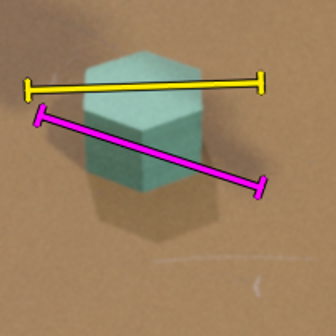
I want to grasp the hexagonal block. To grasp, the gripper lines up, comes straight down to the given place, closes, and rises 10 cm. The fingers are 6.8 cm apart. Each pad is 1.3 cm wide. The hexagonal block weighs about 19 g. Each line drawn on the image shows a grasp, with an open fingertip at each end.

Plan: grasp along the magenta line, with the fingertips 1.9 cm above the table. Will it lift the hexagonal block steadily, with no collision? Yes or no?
No
